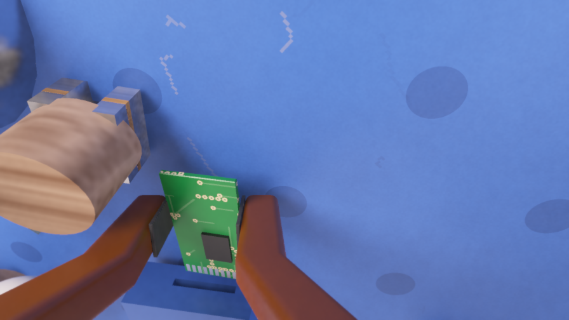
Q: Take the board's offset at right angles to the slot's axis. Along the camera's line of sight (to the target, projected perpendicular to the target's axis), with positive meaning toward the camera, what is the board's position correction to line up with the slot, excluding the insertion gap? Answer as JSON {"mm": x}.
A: {"mm": -2.2}

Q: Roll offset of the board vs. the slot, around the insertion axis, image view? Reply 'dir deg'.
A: cw 3

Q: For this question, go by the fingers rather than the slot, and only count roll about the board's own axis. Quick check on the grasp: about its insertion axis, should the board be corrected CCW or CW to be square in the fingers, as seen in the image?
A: CCW

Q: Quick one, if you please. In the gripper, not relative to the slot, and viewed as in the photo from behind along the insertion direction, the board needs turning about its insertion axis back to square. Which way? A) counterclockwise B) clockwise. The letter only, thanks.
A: A

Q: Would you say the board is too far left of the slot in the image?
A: No

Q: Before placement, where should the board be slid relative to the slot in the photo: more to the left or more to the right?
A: It should be slid more to the left.
